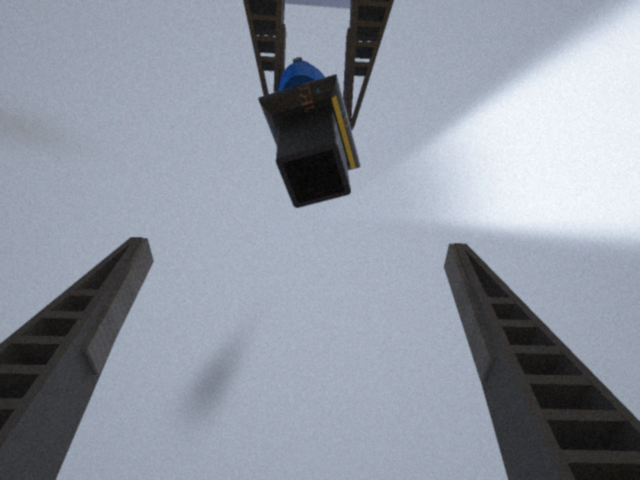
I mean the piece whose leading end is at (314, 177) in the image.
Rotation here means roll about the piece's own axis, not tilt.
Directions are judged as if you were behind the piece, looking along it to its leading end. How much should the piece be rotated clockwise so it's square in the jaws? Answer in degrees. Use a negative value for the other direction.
-19.0
